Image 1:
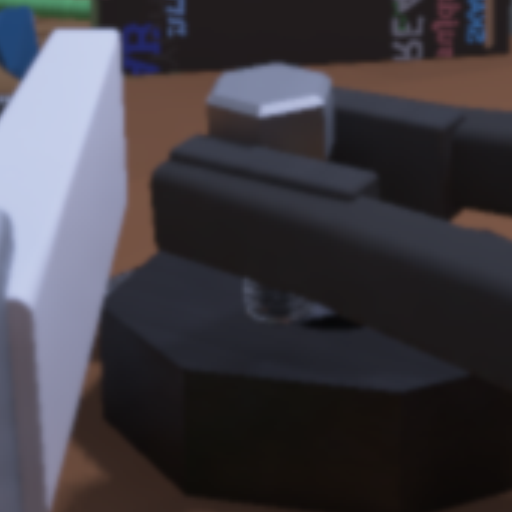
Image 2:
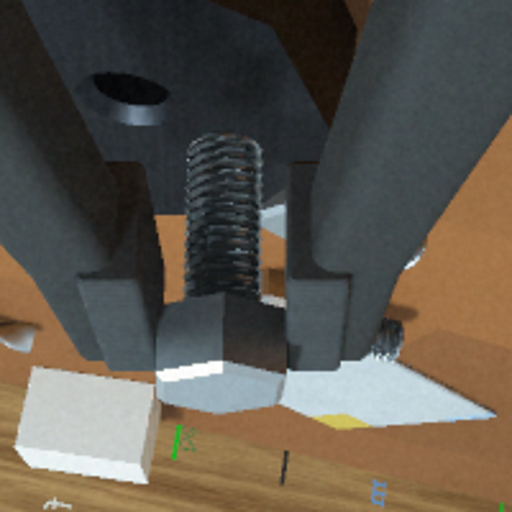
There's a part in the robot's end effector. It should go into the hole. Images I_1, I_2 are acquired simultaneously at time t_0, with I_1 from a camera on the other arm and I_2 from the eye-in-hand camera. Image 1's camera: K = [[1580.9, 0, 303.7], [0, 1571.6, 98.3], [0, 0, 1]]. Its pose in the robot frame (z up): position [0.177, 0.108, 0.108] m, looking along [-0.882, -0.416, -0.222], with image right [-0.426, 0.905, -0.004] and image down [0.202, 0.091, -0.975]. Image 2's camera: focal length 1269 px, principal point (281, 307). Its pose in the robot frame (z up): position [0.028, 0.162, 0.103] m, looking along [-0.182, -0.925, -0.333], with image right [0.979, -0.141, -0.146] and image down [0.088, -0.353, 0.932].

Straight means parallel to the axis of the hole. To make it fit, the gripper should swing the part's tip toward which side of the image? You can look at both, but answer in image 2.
Right

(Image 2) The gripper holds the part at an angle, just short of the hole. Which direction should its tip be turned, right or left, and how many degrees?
Right, 8 degrees

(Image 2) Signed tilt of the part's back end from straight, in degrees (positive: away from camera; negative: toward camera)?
-5°

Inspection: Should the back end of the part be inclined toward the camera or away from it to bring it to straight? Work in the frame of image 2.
The back end should be inclined 5° away from the camera.
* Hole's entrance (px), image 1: (334, 314)
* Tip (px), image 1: (280, 308)
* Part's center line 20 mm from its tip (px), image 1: (274, 179)
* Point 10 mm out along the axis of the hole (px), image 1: (334, 250)
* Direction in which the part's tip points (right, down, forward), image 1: [0.04, 0.93, 0.37]
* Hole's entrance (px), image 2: (128, 100)
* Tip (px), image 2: (225, 149)
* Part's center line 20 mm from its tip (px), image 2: (222, 287)
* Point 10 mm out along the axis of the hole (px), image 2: (114, 167)
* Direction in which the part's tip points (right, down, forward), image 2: [0.00, -0.92, 0.39]
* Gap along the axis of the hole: 5 mm
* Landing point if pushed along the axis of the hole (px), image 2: (231, 114)
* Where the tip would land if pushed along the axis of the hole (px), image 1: (280, 343)

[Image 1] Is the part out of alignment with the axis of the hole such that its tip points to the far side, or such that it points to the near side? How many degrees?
9 deg to the far side
